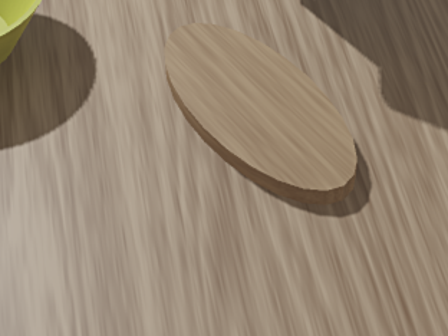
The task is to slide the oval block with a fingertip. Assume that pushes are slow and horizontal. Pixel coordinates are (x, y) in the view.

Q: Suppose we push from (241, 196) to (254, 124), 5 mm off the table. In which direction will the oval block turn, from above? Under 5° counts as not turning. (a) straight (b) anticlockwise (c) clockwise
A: b
